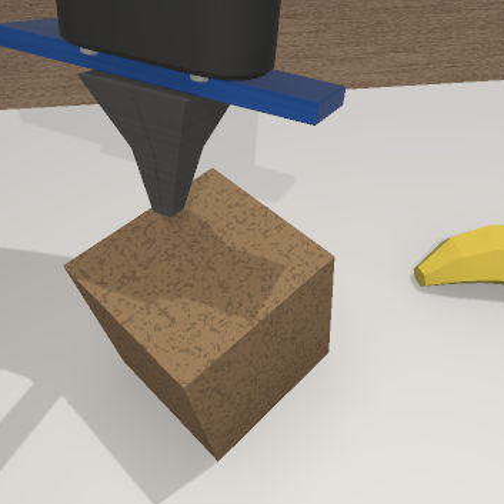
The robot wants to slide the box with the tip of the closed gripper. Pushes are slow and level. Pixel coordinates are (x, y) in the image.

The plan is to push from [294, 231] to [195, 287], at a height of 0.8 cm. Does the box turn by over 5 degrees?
Yes

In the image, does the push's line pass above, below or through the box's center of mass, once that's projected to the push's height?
Above it

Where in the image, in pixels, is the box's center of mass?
[215, 315]

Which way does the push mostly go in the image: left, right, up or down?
left
